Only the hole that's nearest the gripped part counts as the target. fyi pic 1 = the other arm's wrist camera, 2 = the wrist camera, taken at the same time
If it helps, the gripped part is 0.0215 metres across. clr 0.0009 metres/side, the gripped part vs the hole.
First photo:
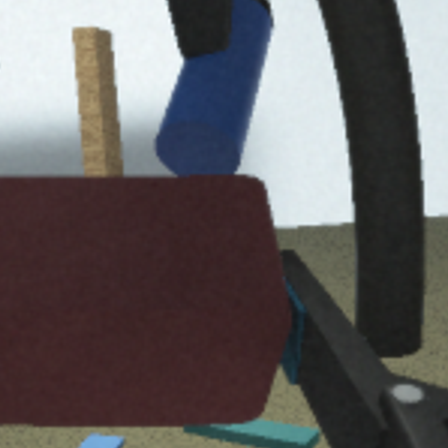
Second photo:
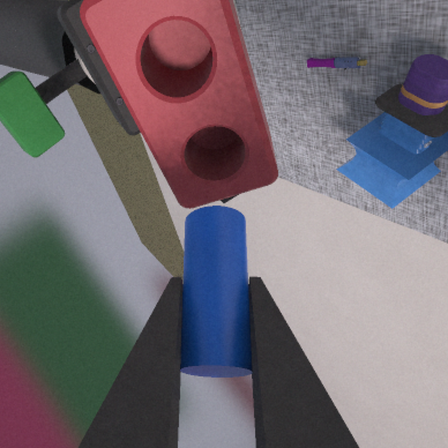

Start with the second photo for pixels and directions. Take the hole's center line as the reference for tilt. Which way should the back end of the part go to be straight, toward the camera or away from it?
Toward the camera, by 18°.
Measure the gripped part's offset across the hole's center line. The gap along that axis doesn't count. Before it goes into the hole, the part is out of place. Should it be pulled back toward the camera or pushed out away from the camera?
Pulled back
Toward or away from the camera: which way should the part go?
Toward the camera
